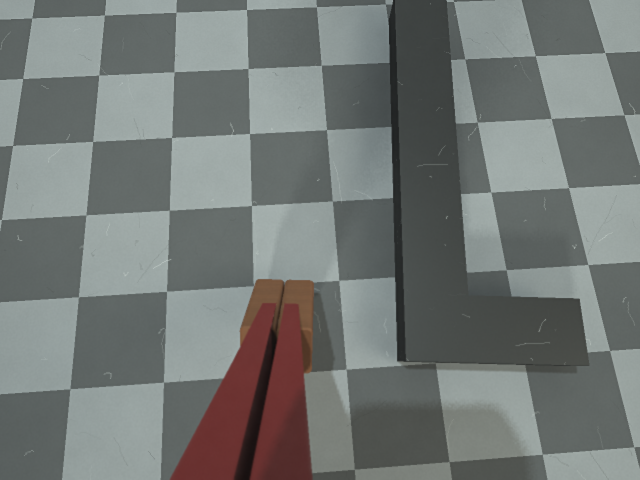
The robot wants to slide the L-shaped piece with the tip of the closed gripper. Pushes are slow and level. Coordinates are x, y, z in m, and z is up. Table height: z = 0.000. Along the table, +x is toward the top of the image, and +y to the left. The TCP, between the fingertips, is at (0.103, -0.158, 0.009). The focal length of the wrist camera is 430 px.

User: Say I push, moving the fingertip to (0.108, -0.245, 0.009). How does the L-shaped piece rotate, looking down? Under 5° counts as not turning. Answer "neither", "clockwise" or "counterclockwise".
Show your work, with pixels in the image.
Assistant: The push goes from (284, 298) to (529, 287).
In the image, it goes mostly right.
The center of mass is at (441, 193).
The push's line passes below the center of mass.
Pushing right, below the center of mass, turns it counterclockwise.
Answer: counterclockwise

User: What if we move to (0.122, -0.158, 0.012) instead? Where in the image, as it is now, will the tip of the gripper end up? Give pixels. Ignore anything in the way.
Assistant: (285, 243)

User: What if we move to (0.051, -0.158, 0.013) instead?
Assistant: (280, 465)

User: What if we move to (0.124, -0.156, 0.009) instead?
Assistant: (283, 241)

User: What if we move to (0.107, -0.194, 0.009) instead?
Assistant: (388, 287)

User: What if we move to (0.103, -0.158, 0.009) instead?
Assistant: (284, 298)
